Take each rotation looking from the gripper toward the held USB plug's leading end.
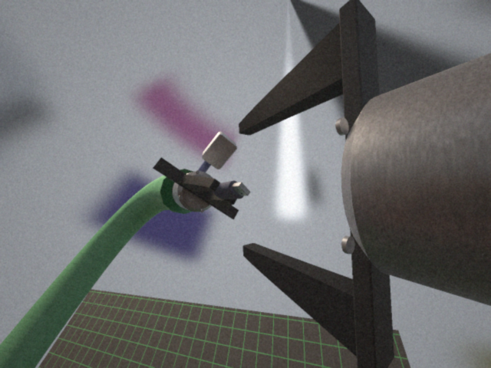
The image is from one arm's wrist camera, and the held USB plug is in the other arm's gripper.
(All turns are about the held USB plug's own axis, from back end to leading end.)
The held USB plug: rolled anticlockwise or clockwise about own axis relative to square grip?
anticlockwise
